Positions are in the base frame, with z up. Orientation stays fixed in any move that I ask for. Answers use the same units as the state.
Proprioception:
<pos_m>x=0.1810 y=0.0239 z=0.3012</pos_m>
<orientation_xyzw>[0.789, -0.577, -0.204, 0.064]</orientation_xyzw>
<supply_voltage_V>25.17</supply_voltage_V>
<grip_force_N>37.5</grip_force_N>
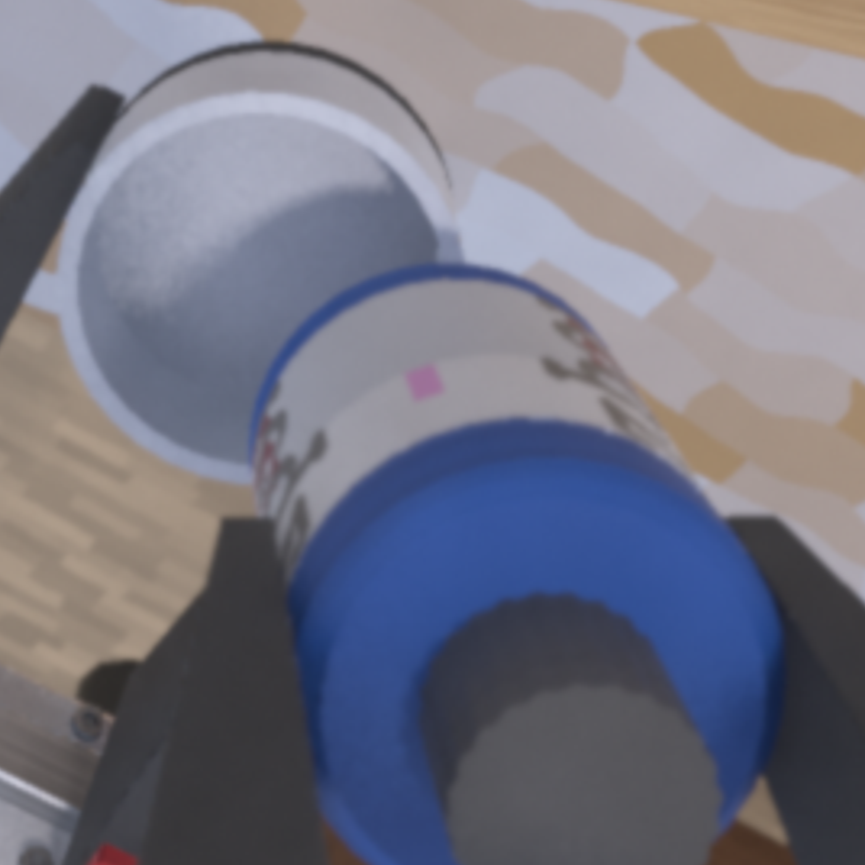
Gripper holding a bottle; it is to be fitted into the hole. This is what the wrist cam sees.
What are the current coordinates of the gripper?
x=0.1810 y=0.0239 z=0.3012

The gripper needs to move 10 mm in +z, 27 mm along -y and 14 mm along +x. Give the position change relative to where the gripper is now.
x=0.0140 y=-0.0270 z=0.0100

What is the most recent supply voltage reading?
25.17 V
